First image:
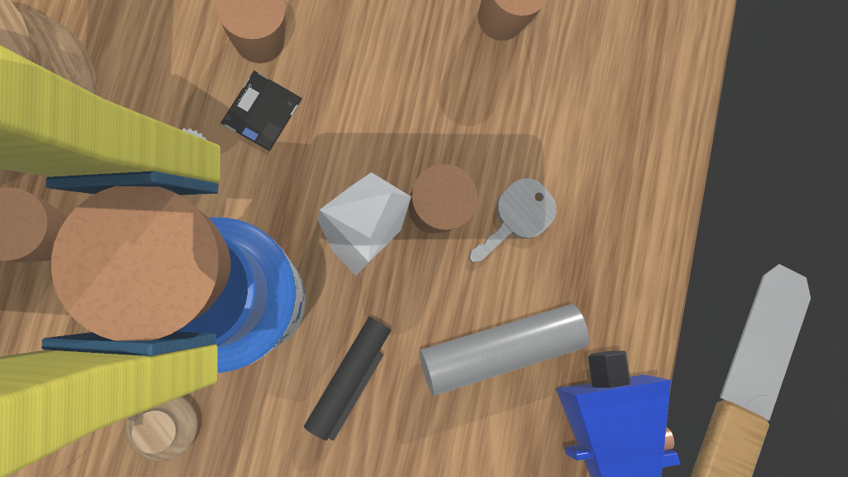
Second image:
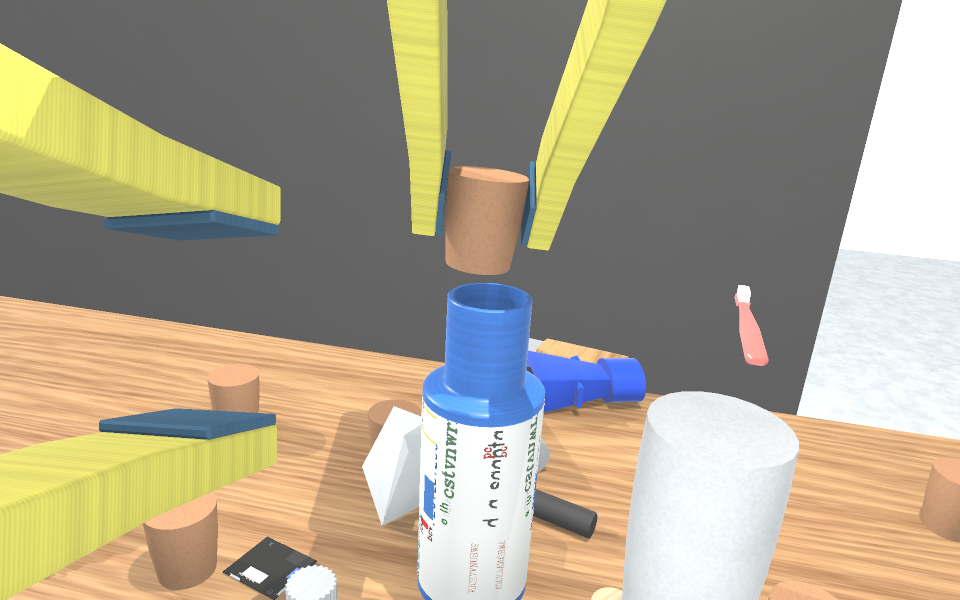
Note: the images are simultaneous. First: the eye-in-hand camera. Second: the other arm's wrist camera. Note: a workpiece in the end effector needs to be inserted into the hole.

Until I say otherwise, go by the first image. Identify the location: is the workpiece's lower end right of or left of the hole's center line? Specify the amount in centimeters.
0.0 cm
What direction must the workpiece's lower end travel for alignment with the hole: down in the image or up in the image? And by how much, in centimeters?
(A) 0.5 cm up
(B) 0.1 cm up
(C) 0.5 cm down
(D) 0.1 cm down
C
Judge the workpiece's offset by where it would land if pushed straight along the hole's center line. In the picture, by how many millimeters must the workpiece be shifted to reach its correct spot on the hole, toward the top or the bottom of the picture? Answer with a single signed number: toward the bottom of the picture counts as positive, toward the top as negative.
+5 mm
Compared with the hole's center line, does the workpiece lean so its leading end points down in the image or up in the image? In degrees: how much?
up, 3°
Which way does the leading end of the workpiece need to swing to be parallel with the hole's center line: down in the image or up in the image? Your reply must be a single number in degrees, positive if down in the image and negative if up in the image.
3
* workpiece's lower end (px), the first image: (178, 264)
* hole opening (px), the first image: (189, 289)
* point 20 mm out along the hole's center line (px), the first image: (167, 285)
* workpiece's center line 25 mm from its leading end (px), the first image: (144, 263)
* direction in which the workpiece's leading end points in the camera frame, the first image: [-0.15, 0.05, 0.99]
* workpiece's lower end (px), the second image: (477, 264)
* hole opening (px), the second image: (490, 296)
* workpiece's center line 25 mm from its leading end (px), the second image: (486, 188)
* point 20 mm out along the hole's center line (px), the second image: (493, 238)
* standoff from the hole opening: 1.1 cm
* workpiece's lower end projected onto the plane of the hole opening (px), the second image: (475, 295)
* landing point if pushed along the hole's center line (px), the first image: (189, 268)
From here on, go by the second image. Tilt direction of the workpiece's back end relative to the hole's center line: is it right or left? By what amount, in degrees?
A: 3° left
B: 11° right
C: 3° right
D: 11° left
C
